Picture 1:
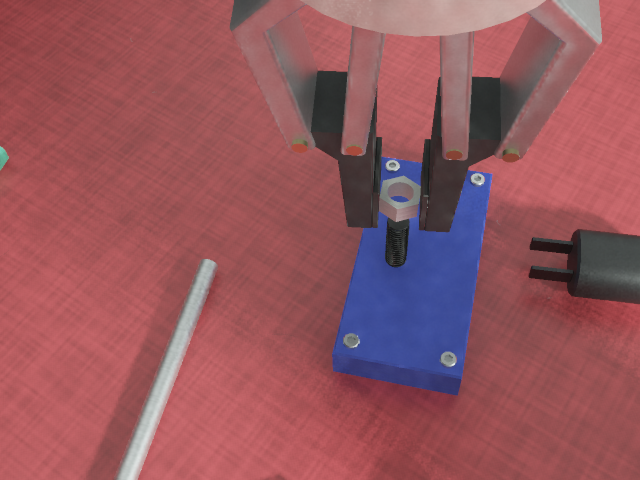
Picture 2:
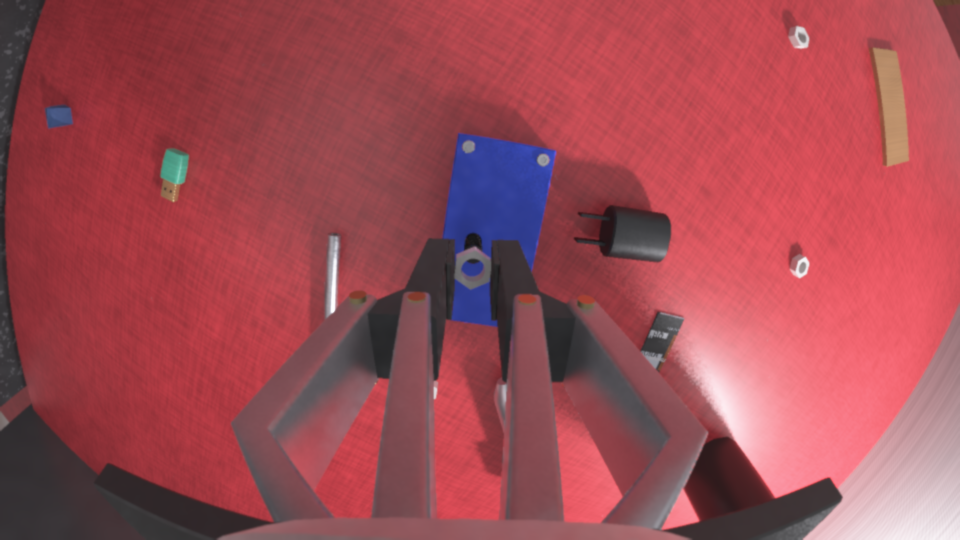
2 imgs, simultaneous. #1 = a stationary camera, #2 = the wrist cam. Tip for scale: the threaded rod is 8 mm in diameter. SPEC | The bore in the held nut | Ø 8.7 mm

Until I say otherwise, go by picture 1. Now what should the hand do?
Tilt the held nut's back end 2.5° left and 3.6° toward the camera, pivoting on its leading end. Move the held nut 1.2 mm away from the camera. Then slide it straight on.
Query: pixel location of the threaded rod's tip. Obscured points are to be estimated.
(398, 221)
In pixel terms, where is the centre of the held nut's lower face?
(398, 205)
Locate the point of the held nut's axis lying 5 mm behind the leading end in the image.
(400, 195)
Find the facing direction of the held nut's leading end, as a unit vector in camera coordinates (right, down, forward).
[-0.02, 0.61, 0.79]
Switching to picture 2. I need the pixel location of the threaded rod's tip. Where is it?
(473, 254)
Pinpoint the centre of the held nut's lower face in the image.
(472, 265)
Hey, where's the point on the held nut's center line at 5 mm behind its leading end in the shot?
(472, 268)
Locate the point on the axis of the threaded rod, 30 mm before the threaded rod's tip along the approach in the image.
(472, 280)
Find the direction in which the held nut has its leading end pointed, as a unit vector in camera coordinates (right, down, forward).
[-0.05, -0.27, 0.96]
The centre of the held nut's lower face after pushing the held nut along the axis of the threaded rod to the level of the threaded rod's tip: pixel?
(472, 257)
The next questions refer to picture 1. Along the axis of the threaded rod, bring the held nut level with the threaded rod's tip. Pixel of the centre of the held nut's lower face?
(397, 223)
